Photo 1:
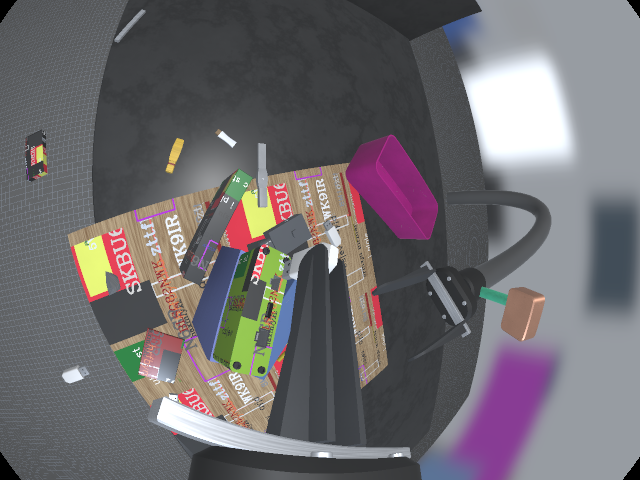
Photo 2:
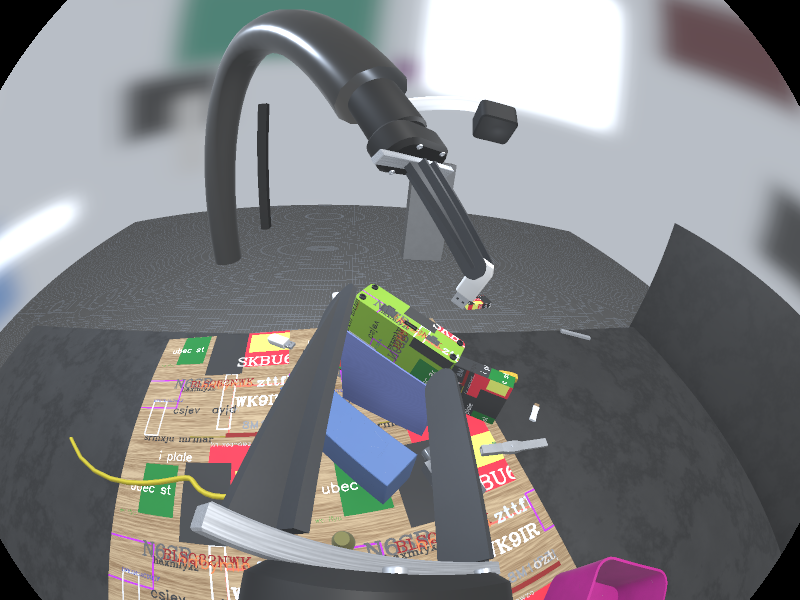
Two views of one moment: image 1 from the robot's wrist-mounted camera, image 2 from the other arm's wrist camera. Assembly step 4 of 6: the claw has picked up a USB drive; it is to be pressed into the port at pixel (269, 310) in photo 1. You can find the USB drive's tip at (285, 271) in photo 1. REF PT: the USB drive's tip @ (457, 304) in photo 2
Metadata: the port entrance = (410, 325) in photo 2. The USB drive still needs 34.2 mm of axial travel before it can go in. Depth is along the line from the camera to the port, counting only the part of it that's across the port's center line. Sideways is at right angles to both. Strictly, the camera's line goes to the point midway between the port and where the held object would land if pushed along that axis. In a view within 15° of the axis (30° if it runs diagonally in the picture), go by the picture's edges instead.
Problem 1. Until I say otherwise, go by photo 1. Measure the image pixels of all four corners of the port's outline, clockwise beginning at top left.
(268, 301), (273, 303), (270, 318), (264, 316)
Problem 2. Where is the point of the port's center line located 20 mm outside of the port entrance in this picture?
(283, 310)
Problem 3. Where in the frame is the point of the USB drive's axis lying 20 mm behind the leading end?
(304, 264)
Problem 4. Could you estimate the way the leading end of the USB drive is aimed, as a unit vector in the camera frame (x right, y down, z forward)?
[-0.69, 0.29, 0.66]
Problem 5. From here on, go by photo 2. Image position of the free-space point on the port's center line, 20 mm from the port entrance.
(419, 308)
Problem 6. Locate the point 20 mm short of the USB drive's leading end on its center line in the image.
(470, 286)
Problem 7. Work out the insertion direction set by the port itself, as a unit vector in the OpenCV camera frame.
[-0.34, 0.69, 0.63]
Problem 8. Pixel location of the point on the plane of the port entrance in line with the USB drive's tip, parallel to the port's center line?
(439, 331)
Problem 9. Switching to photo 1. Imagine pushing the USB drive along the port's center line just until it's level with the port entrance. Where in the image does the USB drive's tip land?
(261, 276)
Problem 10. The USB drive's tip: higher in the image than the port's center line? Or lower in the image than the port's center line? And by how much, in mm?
higher, 27 mm
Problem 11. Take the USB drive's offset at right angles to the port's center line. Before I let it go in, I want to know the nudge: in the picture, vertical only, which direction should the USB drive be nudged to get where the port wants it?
Down
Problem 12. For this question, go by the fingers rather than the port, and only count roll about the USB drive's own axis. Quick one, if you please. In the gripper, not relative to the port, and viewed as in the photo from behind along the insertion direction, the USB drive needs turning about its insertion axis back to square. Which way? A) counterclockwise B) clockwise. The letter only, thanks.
B
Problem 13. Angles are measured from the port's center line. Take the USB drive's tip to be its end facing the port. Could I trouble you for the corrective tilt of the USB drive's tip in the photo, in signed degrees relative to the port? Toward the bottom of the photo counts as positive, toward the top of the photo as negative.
-3°
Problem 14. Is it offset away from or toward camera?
Toward
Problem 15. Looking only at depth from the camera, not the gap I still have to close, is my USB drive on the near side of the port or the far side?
It's on the near side.
